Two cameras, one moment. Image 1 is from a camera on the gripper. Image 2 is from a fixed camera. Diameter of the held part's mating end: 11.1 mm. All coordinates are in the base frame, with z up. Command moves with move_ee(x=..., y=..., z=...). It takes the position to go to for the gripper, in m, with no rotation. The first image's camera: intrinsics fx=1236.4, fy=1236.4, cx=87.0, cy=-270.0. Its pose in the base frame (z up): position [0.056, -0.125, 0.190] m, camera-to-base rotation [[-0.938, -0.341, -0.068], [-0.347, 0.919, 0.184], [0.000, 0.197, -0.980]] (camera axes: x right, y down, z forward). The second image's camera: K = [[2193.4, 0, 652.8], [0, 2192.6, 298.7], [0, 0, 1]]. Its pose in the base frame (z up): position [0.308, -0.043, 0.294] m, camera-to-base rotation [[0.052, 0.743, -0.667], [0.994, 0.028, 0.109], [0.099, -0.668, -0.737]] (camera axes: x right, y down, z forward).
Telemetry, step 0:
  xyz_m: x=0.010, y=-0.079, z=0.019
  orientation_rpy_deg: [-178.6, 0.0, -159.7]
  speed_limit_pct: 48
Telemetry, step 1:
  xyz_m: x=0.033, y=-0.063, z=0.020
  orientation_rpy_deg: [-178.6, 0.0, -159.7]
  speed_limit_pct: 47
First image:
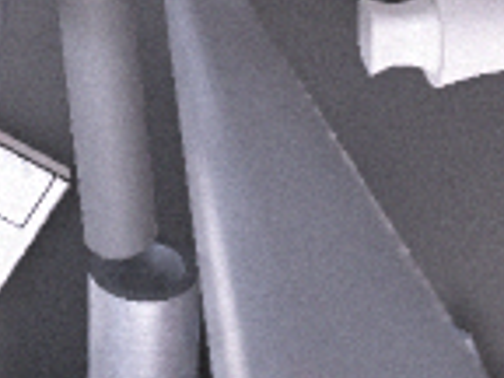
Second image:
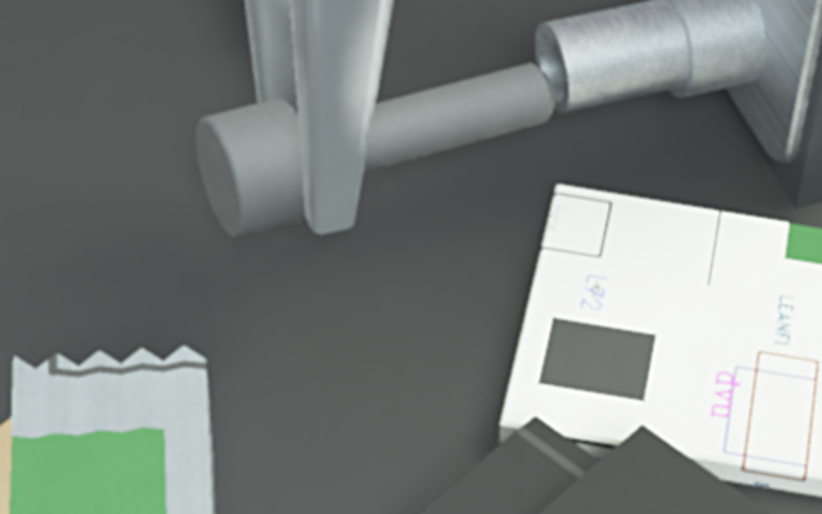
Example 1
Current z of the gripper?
0.020
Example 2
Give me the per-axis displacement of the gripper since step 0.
x=0.023, y=0.016, z=0.001
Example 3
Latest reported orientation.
[-178.6, 0.0, -159.7]
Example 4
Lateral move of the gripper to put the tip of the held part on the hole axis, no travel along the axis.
move_ee(x=0.030, y=-0.064, z=0.022)
